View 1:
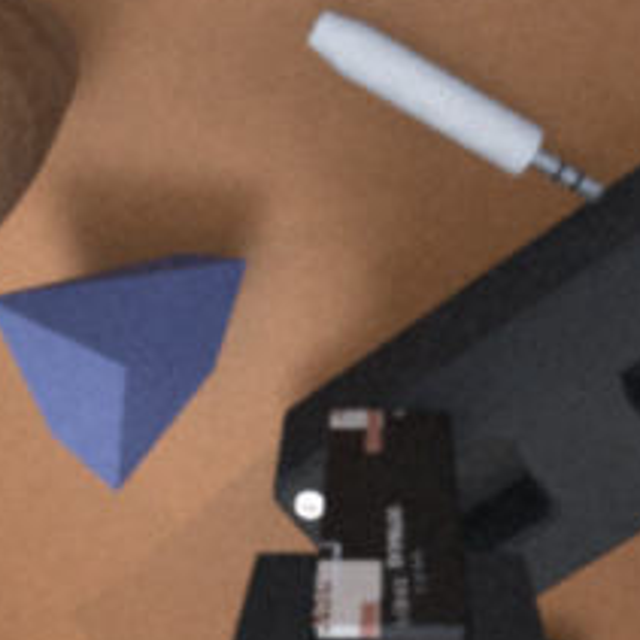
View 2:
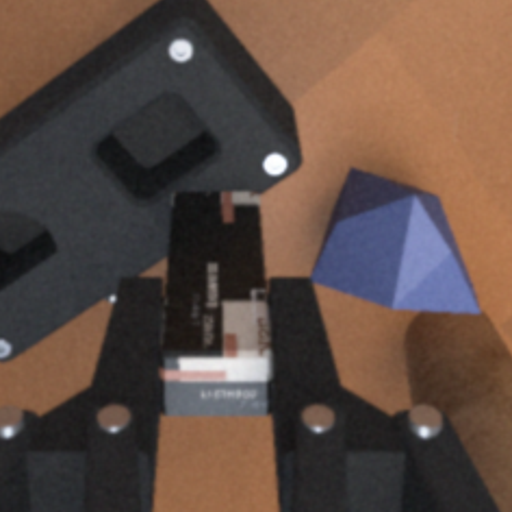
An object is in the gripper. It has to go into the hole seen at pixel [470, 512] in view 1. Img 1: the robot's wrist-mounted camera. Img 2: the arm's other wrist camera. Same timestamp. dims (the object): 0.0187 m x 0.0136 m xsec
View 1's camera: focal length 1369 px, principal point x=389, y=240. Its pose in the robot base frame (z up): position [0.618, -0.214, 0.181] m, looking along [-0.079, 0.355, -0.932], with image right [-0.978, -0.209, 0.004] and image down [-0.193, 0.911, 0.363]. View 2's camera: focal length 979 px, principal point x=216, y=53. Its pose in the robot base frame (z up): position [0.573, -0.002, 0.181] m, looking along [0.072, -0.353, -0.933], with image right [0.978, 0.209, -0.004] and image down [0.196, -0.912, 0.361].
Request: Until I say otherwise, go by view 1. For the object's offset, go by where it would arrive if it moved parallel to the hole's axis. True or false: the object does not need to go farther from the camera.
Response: False

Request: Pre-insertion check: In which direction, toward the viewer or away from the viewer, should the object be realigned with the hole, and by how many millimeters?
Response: Away from the viewer, 15 mm

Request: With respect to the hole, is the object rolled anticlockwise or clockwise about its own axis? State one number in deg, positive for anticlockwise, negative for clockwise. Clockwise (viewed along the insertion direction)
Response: -37

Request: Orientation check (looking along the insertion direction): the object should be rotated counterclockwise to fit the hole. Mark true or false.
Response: True
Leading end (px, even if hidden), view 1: x=389, y=446
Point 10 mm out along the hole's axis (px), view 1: x=474, y=548
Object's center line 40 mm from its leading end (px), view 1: x=389, y=603
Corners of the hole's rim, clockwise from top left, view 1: x=382, y=512, x=495, y=437, x=559, y=513, x=446, y=584
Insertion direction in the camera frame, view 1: [0.00, -0.36, 0.93]
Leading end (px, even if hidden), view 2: x=216, y=217
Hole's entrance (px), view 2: x=155, y=151
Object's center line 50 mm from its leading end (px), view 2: x=216, y=369
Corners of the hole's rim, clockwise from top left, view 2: x=89, y=150, x=171, y=92, x=221, y=151, x=140, y=207
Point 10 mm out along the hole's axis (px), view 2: x=152, y=173
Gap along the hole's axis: 3 mm
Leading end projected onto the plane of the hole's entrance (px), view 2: x=216, y=209
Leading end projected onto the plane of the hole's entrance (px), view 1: x=389, y=435

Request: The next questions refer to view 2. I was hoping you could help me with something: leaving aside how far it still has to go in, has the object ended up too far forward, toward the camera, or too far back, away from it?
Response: back

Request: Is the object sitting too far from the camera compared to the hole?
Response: Yes
